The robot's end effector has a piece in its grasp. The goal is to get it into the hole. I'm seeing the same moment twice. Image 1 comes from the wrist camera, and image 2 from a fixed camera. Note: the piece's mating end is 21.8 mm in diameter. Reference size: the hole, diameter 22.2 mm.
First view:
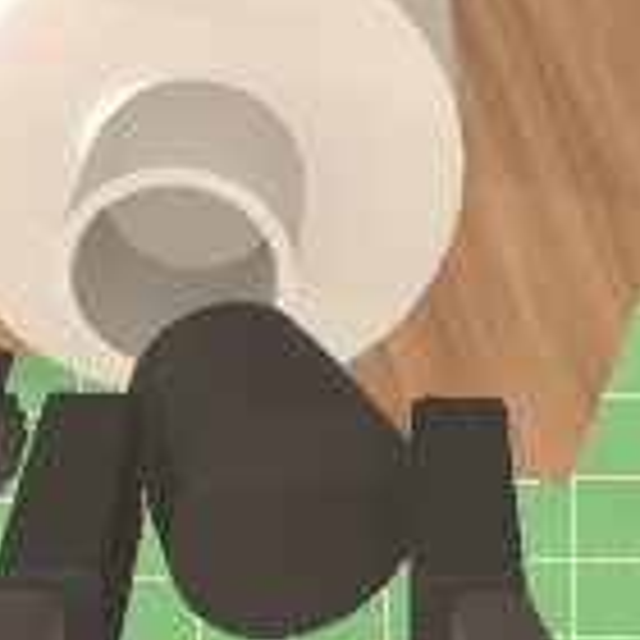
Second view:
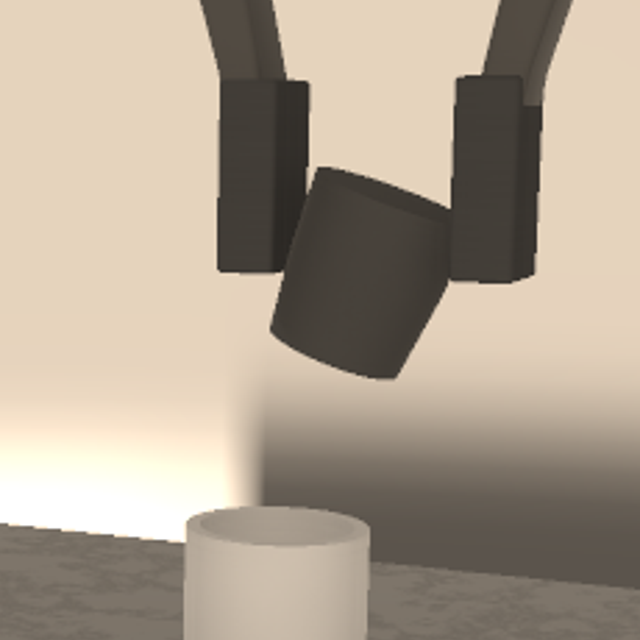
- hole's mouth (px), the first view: (174, 277)
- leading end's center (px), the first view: (223, 390)
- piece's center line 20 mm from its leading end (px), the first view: (287, 502)
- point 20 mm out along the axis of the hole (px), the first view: (154, 373)
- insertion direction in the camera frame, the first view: [-0.04, -0.35, 0.94]
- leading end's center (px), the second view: (333, 351)
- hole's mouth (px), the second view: (276, 525)
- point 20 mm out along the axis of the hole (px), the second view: (280, 388)
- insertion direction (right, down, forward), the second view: [0.00, 0.99, 0.16]
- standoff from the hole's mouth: 0.026 m
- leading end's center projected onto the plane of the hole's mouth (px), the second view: (328, 528)
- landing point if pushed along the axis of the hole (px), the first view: (241, 265)

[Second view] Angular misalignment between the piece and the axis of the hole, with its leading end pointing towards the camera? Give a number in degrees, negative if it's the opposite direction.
-6

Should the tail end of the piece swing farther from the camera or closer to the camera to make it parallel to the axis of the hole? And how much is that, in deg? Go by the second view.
farther, 6 degrees

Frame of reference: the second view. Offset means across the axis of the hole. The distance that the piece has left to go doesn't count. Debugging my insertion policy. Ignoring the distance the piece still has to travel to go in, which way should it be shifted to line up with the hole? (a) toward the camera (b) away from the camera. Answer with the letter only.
b

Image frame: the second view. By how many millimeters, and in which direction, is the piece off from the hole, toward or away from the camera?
1 mm toward the camera

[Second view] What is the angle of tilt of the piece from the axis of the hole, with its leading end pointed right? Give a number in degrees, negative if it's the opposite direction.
-20

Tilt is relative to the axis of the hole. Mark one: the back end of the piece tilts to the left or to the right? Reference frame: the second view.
right

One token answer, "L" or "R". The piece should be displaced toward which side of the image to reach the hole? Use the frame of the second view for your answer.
L

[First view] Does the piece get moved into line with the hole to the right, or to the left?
left

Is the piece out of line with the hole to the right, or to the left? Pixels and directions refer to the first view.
right
